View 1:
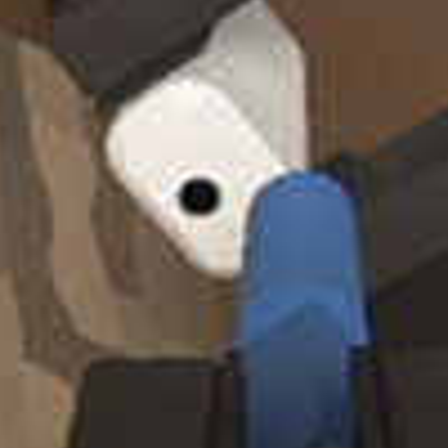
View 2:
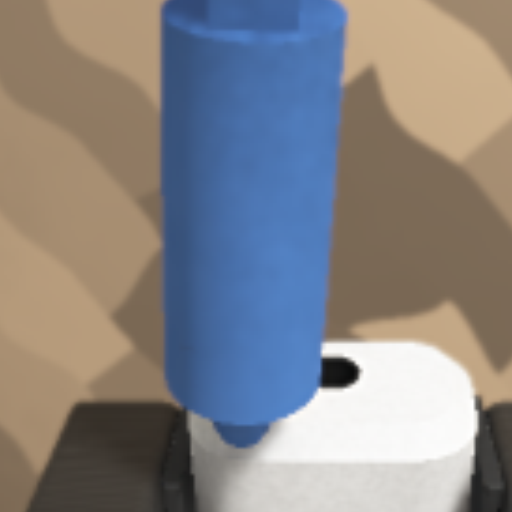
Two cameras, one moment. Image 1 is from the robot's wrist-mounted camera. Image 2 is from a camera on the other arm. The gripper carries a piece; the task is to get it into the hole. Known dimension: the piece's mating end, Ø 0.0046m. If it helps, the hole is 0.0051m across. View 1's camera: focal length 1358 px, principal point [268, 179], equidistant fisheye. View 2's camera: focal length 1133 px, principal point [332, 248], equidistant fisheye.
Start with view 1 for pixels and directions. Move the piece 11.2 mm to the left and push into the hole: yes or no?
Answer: No. Tilt the piece's rear end 4° further from the camera, pivoting on its tip. Then make that move, and slide it straight in.
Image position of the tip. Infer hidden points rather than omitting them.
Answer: [299, 202]
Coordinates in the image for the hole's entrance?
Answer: [199, 197]
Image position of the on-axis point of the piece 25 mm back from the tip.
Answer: [300, 297]
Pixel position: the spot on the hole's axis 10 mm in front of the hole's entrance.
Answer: [194, 238]
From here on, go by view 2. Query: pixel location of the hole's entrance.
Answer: [331, 372]
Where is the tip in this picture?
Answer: [241, 433]
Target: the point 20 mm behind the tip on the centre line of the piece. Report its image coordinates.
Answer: [247, 210]
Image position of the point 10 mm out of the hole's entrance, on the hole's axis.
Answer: [331, 270]
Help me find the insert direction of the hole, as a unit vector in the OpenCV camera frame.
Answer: [0.00, 0.87, 0.49]
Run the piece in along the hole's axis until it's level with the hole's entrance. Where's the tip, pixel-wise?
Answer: [241, 436]
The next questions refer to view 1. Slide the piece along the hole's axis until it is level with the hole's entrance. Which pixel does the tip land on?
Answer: [299, 200]
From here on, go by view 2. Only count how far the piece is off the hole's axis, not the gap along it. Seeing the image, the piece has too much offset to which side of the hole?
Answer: The left
